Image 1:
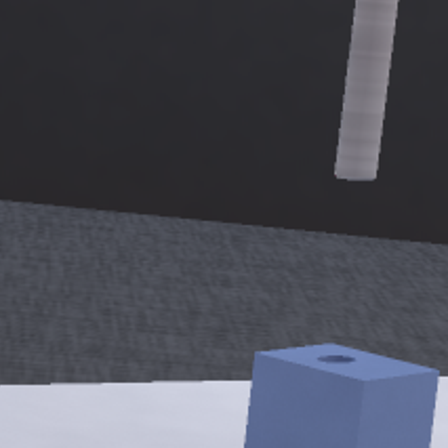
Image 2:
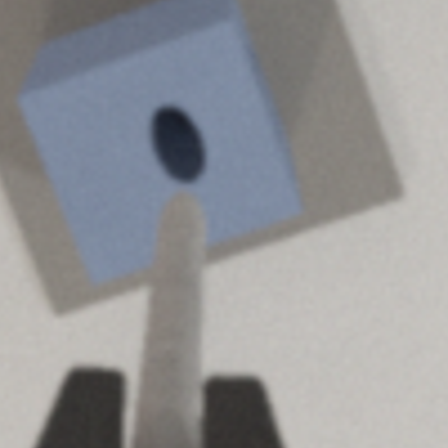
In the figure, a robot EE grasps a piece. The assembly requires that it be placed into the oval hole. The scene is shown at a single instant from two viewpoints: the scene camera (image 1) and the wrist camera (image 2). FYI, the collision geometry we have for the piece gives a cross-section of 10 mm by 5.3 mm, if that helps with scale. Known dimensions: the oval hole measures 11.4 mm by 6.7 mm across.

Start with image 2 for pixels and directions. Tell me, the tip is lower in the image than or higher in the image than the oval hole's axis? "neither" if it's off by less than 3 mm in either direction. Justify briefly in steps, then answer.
Tip at [181, 233], oval hole at [177, 144]
Gap along the axis ≈ 40.2 mm
Pushed straight in, it lands at [184, 143]
Its miss has a component of 1.3 px up in the image
Scale that way ≈ 7.31 px/mm
Offset = 1.3 / 7.31 = 0.2 mm
Answer: neither
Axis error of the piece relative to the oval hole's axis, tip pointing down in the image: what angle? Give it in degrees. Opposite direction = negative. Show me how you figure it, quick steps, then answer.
Tip at [181, 233]
50 mm back along its center line: [167, 411]
If it were straight, that would be at [175, 413]
The difference has a component of 1.9 px up in the image
At about 11.36 px/mm, that's 1.9 / 11.36 = 0.2 mm
Its rear end leans asin(0.2 / 50) = 0° that way
Answer: 0
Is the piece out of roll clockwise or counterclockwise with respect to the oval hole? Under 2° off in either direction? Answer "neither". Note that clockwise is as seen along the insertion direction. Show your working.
Across its tip, its midline runs from [163, 232] to [199, 234]
Matched to the oval hole, that would run from [164, 239] to [198, 227]
So it's rolled about 23° clockwise
Answer: clockwise
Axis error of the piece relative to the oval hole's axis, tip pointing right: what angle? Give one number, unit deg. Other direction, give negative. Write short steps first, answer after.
Tip at [181, 233]
50 mm back along its center line: [167, 411]
If it were straight, that would be at [175, 413]
The difference has a component of 8.2 px left
At about 12.21 px/mm, that's 8.2 / 12.21 = 0.7 mm
Its rear end leans asin(0.7 / 50) = 1° that way, so its tip points right
Answer: 1
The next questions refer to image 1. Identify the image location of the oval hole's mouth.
[336, 359]
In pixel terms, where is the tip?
[355, 178]
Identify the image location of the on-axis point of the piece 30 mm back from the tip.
[371, 41]
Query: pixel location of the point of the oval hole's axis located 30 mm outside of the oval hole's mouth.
[352, 225]
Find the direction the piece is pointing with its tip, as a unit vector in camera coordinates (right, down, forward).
[-0.12, 0.98, 0.19]
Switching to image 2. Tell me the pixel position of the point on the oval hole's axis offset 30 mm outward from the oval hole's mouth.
[174, 208]
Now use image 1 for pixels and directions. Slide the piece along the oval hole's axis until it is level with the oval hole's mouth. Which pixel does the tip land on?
[333, 358]
